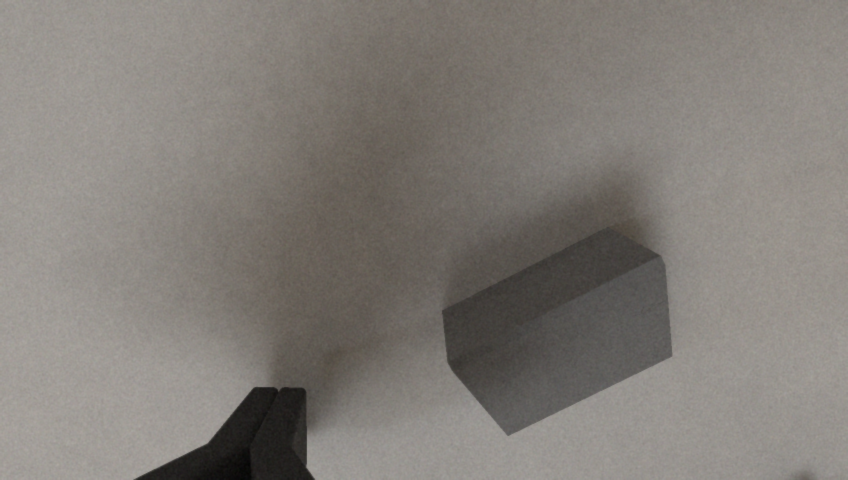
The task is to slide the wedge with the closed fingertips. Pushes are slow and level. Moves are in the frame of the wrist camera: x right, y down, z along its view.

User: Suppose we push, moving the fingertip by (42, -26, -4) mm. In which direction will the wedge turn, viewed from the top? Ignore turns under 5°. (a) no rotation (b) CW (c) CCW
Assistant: b

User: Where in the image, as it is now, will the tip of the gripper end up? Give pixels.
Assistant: (459, 320)

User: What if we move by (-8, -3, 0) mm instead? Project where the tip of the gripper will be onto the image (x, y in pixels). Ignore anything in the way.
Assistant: (244, 413)
